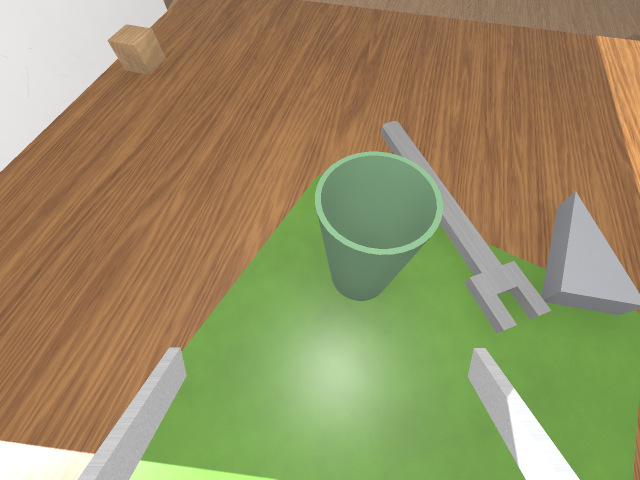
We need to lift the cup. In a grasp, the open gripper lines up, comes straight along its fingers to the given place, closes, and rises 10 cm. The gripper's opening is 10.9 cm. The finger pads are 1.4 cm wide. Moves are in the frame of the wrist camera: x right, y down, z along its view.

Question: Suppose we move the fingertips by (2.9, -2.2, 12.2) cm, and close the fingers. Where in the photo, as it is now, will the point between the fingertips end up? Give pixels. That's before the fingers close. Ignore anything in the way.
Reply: (359, 270)

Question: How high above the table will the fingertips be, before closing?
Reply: 3.9 cm

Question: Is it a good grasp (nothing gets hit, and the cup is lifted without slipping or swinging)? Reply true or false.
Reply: true
